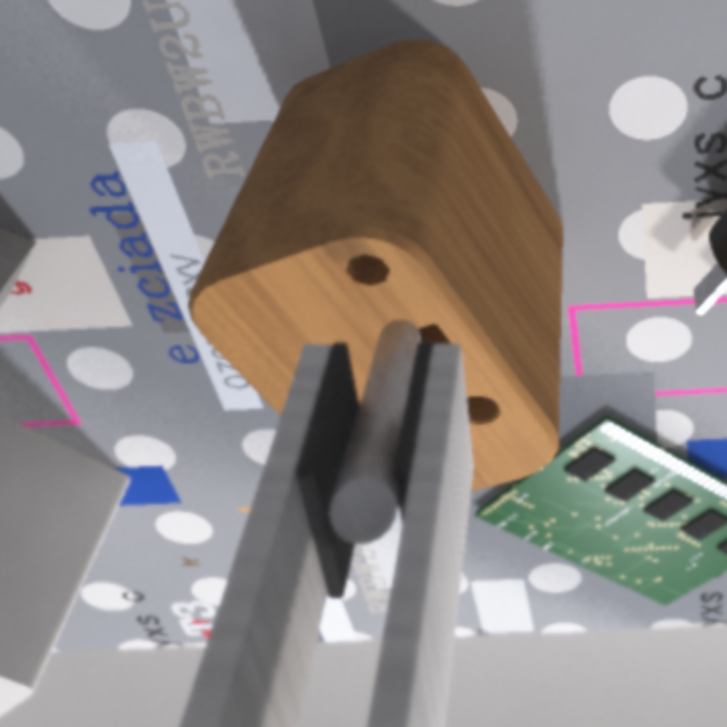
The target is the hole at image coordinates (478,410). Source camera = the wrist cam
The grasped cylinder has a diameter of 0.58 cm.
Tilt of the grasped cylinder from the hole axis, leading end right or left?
left
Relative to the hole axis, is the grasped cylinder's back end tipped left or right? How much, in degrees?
right, 2°
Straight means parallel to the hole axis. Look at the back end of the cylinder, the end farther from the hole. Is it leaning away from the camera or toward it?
Toward it
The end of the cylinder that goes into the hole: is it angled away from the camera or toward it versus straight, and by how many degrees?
Away from the camera, 33°
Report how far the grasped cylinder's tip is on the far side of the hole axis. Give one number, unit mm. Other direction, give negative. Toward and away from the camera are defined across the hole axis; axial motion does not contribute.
-25
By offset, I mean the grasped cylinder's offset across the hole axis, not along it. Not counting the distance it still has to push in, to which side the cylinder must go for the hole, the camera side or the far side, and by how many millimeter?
To the far side, 25 mm.
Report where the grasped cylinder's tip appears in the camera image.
(399,340)
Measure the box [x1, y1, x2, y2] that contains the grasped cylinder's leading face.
[378, 319, 420, 361]
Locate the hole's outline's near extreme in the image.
(480,397)
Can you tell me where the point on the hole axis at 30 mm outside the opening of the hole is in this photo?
(456,610)
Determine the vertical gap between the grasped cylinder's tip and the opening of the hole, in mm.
8 mm
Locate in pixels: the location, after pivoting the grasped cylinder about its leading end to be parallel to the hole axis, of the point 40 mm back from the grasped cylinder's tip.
(329,667)
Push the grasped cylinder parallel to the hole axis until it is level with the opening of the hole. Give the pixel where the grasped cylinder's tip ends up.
(409,294)
